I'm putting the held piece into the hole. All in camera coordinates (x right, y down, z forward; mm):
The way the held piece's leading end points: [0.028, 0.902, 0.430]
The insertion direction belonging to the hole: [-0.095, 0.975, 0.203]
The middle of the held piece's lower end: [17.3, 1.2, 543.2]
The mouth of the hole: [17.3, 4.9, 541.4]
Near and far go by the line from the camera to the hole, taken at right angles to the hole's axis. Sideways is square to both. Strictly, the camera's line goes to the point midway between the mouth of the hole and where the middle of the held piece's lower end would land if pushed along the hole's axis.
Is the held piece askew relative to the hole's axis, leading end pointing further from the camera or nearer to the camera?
further
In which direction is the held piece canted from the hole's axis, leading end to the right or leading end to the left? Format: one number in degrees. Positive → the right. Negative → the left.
6
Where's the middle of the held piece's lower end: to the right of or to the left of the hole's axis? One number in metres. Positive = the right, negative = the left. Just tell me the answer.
0.000
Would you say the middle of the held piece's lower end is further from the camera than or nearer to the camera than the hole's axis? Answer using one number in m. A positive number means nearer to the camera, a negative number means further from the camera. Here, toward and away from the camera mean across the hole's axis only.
-0.002
